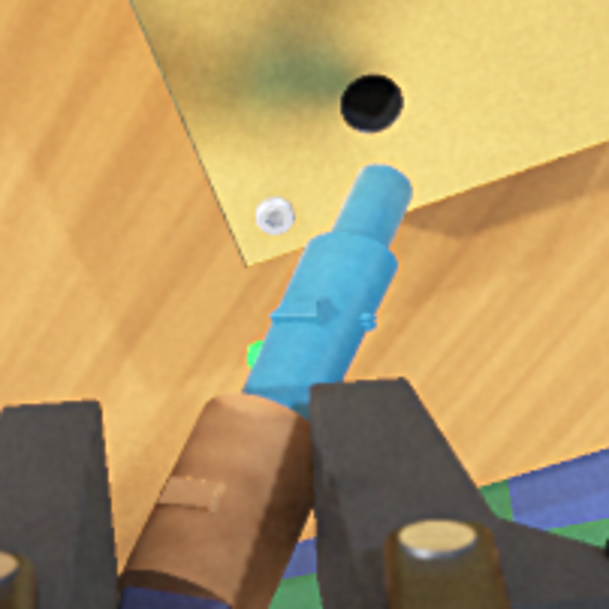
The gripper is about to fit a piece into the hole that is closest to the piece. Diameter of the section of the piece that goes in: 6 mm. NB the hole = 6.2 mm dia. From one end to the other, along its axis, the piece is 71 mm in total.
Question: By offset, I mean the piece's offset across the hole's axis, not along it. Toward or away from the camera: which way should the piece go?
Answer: Toward the camera
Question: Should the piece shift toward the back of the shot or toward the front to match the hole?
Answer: Toward the front
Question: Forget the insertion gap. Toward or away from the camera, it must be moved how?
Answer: Toward the camera
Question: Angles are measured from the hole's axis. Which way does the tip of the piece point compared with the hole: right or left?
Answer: Right
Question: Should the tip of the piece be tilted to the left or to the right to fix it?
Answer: The tip should be tilted to the left.
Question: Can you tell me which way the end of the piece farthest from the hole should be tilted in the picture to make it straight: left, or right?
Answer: Right
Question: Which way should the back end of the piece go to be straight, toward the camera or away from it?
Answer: Toward the camera, by 16°.
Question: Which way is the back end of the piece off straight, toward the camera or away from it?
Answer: Away from the camera, by 16°.
